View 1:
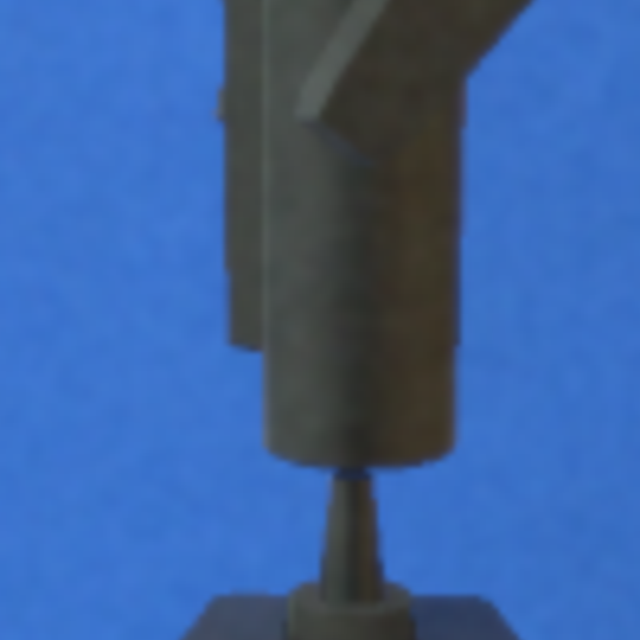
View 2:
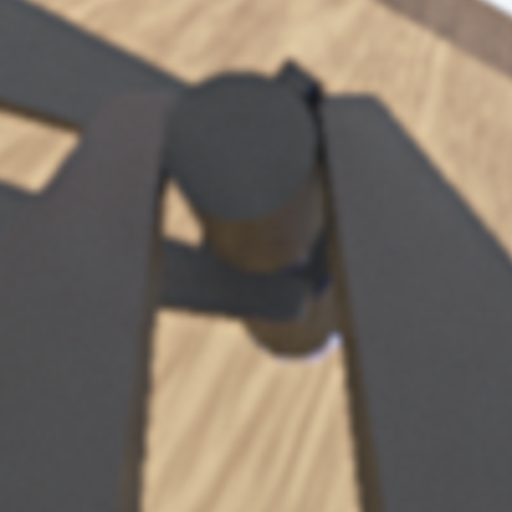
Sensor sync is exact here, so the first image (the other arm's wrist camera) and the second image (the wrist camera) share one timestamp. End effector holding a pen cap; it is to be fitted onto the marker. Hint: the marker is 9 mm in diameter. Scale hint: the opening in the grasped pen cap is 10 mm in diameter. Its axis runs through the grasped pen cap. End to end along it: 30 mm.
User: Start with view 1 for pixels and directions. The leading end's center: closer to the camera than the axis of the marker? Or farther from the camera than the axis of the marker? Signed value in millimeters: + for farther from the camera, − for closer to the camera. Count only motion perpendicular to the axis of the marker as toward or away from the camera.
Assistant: 0.1
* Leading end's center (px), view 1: [359, 448]
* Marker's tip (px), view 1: [352, 475]
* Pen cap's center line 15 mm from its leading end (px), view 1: [362, 205]
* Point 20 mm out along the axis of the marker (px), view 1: [355, 150]
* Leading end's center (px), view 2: [260, 210]
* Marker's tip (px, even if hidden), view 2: [261, 208]
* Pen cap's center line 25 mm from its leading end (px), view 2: [242, 156]
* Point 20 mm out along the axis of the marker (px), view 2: [248, 167]
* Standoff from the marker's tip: 1.7 mm
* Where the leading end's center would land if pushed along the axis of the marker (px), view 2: [261, 213]
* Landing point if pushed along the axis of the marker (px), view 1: [359, 475]
